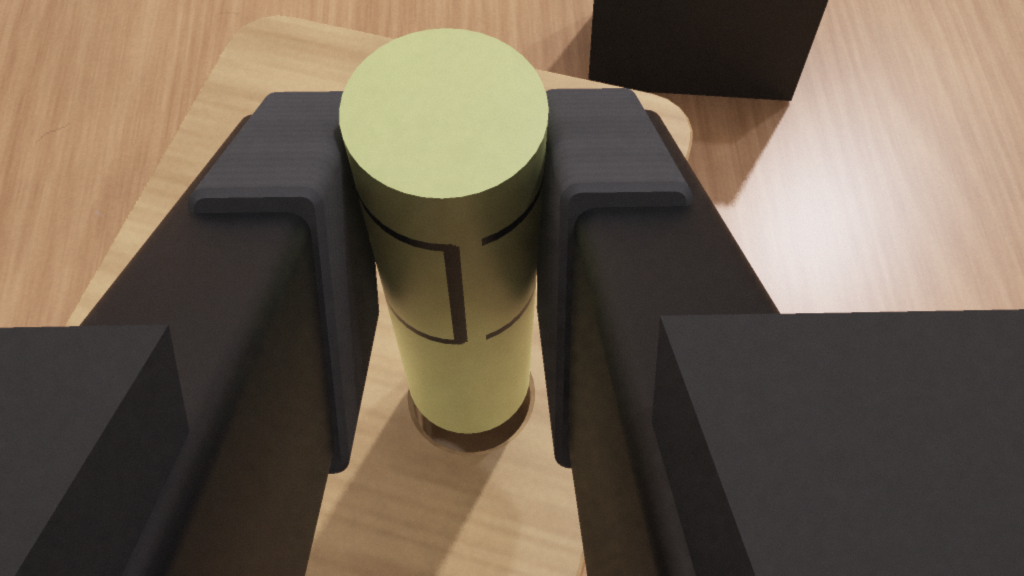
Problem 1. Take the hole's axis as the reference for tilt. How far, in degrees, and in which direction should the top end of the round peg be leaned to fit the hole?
2° to the left

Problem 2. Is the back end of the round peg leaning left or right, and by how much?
Right, 2°

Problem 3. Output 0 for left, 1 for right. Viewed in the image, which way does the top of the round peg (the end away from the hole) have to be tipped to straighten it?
0

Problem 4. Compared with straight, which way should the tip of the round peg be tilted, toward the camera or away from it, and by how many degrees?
Toward the camera, 2°

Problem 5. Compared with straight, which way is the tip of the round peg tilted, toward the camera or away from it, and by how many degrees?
Away from the camera, 2°

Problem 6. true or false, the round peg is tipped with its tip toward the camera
false
